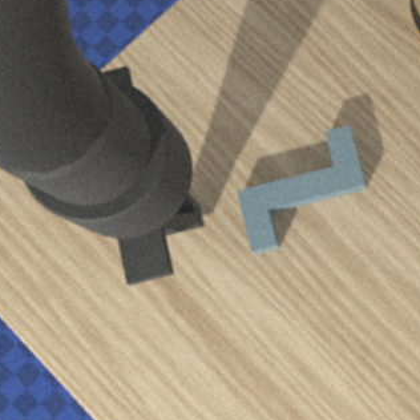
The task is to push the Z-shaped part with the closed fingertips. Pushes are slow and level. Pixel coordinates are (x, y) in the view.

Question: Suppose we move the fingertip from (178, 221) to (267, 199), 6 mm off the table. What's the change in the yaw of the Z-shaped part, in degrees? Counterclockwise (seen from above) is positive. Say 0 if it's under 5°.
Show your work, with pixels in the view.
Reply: In the view, it goes mostly right.
The center of mass is at (302, 190).
The push's line passes through the center of mass.
Pushing right, through the center of mass, slides it with almost no turn.
Answer: 0
